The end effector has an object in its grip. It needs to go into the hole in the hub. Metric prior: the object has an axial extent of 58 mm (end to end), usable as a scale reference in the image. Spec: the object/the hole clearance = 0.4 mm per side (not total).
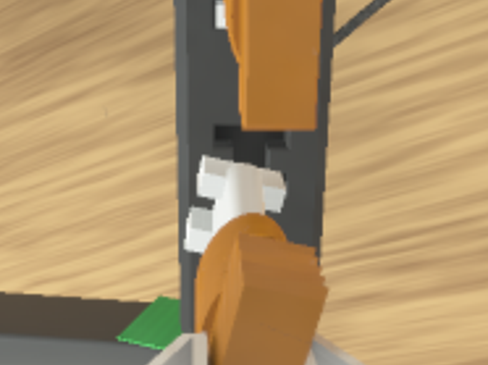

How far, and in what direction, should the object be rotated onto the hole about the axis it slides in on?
13 degrees counterclockwise
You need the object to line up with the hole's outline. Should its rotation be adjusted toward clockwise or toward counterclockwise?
It should be adjusted toward counterclockwise.
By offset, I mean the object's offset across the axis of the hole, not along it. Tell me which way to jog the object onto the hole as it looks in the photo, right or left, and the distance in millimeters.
Right, 4.5 millimeters
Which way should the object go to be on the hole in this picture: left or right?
right
